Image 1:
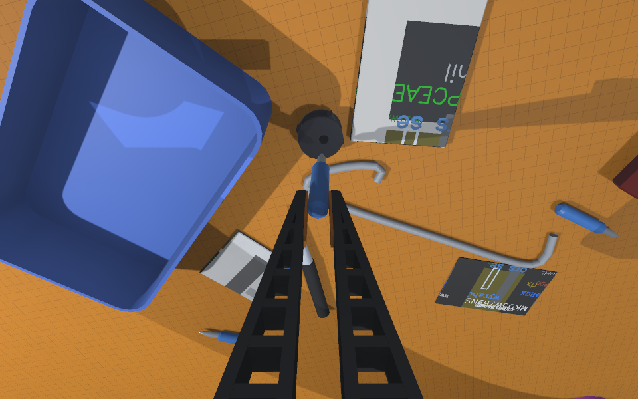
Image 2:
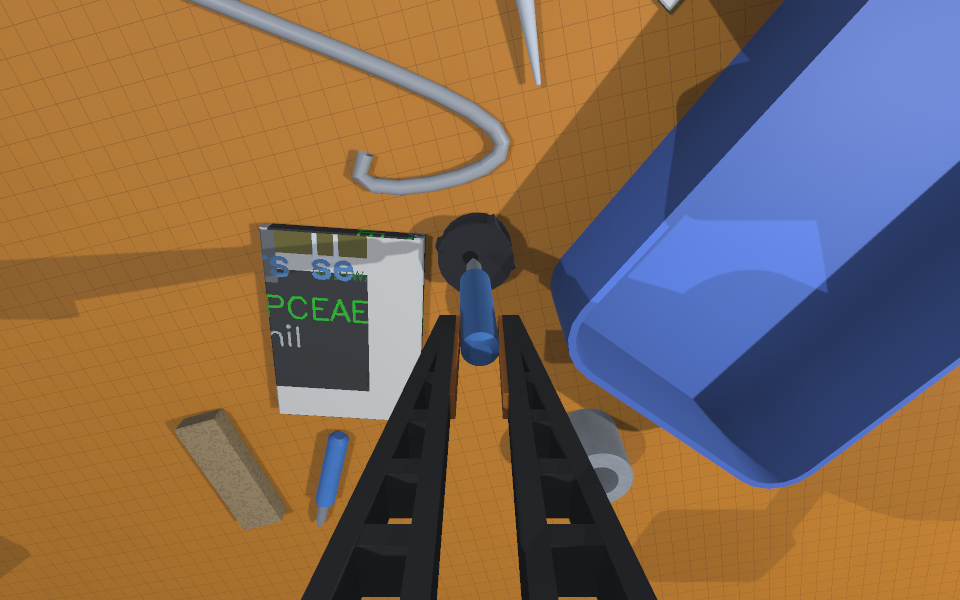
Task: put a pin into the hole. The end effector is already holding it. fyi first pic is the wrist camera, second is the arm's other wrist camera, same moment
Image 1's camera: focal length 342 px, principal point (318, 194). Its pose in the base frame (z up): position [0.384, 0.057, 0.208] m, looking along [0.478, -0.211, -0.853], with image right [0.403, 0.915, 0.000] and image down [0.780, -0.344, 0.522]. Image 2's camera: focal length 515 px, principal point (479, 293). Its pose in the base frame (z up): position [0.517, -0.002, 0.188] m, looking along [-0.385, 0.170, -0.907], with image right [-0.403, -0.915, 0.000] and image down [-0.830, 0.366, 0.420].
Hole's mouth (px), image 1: (323, 139)
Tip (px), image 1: (321, 153)
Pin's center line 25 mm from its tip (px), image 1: (320, 173)
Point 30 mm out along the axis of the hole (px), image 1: (324, 161)
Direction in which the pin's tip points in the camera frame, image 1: [0.04, -0.52, 0.85]
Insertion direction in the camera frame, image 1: [0.00, -0.52, 0.85]
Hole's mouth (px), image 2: (470, 258)
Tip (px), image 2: (473, 259)
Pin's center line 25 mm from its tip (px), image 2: (475, 289)
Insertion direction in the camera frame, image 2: [0.00, -0.42, 0.91]
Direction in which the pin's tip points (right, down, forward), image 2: [-0.04, -0.42, 0.91]
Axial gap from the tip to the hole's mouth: 11.0 mm
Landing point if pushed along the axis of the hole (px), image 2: (473, 248)
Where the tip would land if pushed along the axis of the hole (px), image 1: (321, 146)

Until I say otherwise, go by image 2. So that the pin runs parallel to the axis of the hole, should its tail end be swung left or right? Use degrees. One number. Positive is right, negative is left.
-2

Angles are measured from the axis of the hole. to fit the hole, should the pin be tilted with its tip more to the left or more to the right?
right

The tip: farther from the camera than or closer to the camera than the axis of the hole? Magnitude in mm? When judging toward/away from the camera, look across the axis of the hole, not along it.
4.1 mm closer

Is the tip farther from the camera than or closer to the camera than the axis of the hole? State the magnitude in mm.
4.1 mm closer

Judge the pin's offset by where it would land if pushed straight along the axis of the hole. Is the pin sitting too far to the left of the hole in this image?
No

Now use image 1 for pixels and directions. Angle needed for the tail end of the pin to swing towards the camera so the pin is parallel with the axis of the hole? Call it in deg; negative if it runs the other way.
0
